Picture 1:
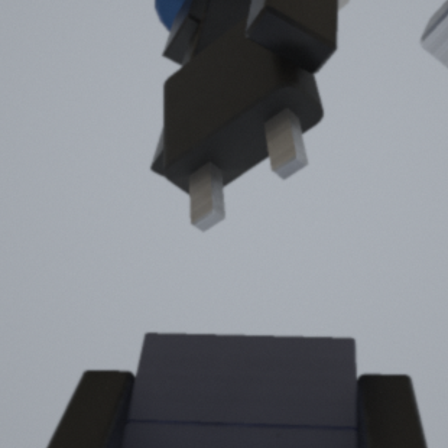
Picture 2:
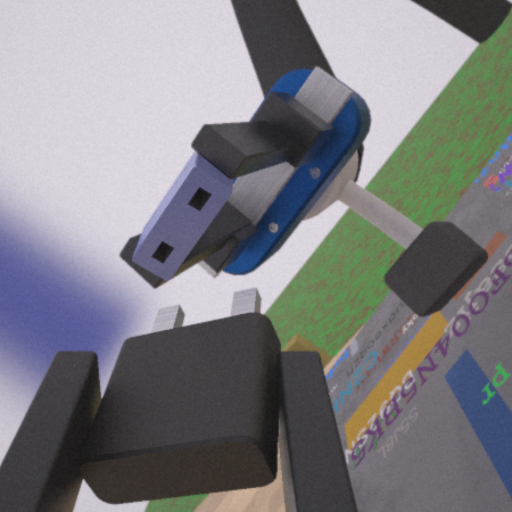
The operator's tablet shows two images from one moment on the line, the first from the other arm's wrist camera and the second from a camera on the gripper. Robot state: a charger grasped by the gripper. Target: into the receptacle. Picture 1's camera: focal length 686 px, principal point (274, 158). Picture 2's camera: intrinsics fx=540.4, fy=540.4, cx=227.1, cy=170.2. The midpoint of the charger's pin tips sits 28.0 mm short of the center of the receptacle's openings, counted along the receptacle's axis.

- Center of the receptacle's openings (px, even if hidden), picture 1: (251, 355)
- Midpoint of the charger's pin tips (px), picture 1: (248, 196)
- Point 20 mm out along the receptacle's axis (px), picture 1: (258, 269)
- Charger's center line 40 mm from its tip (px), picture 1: (234, 78)
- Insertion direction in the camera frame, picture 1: [-0.05, 0.69, -0.72]
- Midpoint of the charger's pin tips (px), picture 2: (209, 302)
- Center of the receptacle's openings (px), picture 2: (180, 226)
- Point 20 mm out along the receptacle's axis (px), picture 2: (173, 257)
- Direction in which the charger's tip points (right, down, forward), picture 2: [0.11, -0.46, 0.88]
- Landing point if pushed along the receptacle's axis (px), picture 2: (213, 252)
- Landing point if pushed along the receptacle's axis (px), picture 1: (235, 314)

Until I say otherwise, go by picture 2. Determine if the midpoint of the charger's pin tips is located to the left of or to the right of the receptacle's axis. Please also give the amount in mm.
Right, 11.5 mm

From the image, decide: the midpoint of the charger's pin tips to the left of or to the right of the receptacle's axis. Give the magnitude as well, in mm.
Right, 11.5 mm

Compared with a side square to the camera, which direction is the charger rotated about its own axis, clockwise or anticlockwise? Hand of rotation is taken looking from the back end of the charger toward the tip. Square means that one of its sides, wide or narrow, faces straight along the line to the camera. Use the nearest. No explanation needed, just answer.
Anticlockwise

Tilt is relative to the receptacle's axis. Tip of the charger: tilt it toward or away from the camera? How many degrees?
Away, 9°

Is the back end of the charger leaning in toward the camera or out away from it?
away

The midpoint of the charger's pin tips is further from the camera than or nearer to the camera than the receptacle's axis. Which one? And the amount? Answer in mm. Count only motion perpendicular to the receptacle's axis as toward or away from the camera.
Further, 7.3 mm

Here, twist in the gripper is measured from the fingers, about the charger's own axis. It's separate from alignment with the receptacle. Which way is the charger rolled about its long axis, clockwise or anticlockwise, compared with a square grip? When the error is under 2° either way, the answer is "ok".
Anticlockwise

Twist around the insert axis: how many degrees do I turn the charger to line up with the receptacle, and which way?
37°, counterclockwise

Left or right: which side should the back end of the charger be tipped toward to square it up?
Right
